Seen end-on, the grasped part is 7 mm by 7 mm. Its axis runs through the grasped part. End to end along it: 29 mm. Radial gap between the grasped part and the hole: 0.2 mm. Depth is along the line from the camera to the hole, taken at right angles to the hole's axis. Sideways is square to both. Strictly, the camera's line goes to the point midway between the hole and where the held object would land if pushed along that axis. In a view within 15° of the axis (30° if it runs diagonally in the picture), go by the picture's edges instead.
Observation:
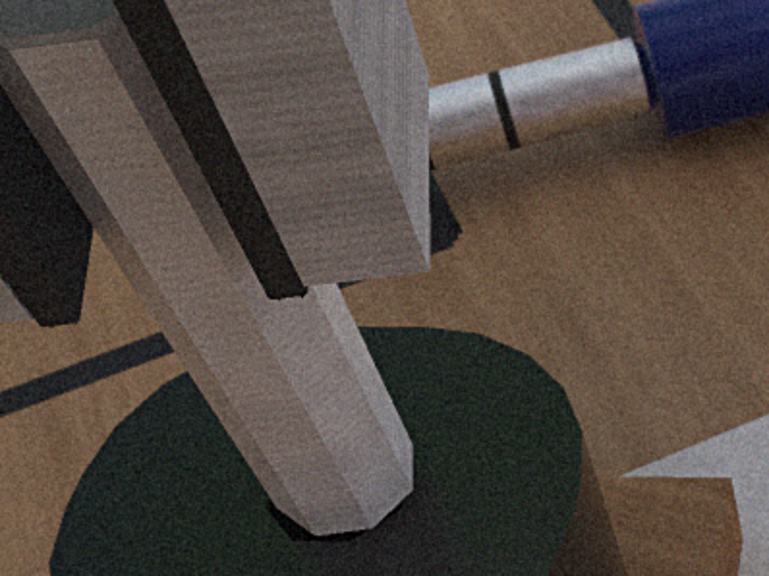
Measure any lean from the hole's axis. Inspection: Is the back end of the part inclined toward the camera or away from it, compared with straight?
The back end is inclined 6° toward the camera.

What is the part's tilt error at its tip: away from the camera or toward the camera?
The tip is off by 6° away from the camera.
